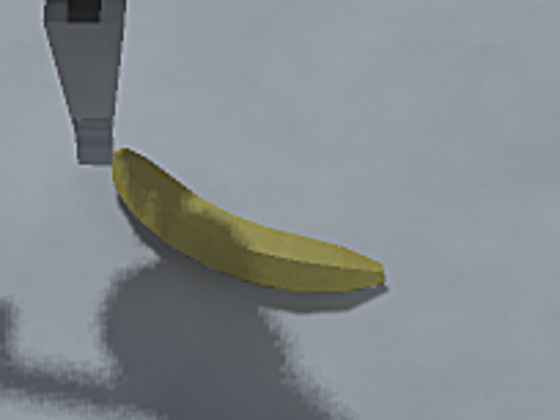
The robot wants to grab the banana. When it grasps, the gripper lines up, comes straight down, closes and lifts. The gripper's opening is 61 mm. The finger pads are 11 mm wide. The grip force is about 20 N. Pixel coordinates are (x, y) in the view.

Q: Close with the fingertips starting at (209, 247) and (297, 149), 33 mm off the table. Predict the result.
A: The fingers miss it, and close on air.
